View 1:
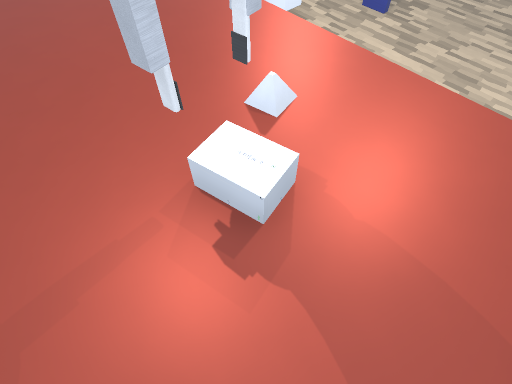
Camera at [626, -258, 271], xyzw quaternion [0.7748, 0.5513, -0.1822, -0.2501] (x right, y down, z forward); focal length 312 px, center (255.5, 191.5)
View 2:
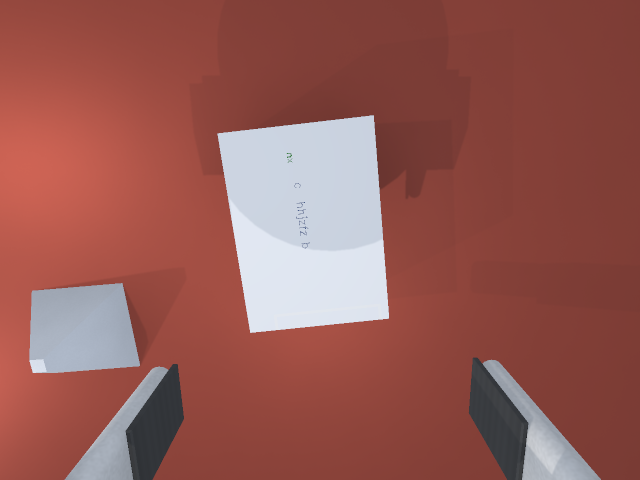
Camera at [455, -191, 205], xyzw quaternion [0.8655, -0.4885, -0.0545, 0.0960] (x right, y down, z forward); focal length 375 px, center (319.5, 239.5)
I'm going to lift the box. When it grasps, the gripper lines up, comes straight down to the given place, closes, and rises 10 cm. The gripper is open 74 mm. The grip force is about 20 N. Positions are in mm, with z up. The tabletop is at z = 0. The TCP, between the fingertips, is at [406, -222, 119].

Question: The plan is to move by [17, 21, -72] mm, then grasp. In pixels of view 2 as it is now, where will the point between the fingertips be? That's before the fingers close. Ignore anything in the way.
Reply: [302, 235]

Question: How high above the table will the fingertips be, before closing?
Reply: 47 mm

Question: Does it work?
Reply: No
